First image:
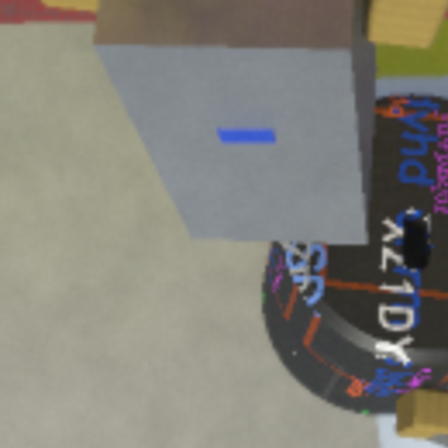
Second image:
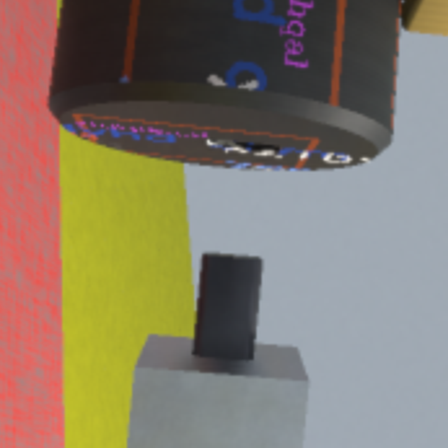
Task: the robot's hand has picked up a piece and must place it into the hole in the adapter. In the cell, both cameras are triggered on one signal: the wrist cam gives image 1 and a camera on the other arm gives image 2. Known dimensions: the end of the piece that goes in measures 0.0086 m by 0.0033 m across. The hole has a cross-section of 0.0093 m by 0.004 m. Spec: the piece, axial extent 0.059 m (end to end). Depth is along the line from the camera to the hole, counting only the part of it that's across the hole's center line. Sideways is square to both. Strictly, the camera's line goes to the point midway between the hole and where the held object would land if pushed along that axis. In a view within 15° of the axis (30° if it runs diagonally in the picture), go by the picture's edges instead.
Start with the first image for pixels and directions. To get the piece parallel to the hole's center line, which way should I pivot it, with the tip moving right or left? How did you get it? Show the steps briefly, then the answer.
Tip at (296, 196)
30 mm back along its center line: (271, 89)
If it were straight, that would be at (323, 92)
The difference has a component of 48.9 px left
At about 9.62 px/mm, that's 48.9 / 9.62 = 5.1 mm
Its rear end leans asin(5.1 / 30) = 10° that way, so its tip points right
Final answer: left
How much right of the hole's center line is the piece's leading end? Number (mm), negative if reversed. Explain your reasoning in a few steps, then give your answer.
Tip at (296, 196), hole at (416, 239)
Gap along the axis ≈ 12.1 mm
Pushed straight in, it lands at (288, 227)
Its miss has a component of 122.8 px left
Scale that way ≈ 7.21 px/mm
Offset = 122.8 / 7.21 = 17.0 mm
Final answer: -17.0
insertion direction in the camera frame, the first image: [-0.10, 0.29, 0.95]
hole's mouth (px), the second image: (244, 145)
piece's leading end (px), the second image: (232, 255)
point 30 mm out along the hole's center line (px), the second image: (220, 402)
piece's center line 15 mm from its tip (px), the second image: (222, 363)
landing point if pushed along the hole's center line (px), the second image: (240, 169)
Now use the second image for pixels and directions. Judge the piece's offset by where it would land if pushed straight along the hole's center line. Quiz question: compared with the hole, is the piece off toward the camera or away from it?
Away from it
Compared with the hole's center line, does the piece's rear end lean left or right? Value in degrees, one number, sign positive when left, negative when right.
0
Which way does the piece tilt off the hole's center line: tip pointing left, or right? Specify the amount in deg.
0°
